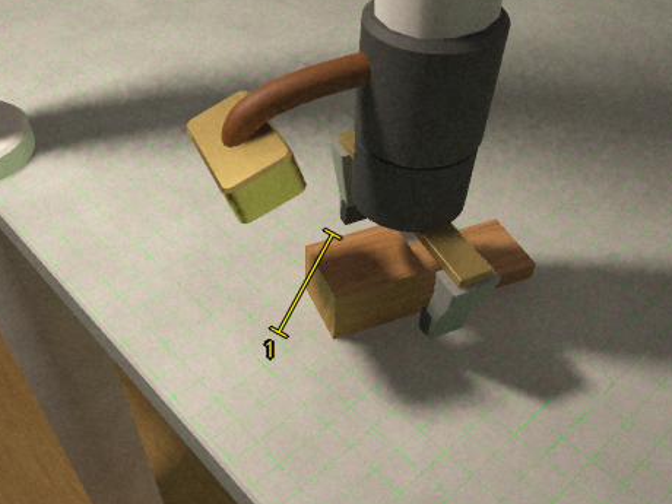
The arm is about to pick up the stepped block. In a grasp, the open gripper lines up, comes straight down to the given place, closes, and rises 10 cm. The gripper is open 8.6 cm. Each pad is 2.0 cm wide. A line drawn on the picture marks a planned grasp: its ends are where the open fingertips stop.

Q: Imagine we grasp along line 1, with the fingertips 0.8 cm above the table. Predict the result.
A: It slips out as the fingers close.
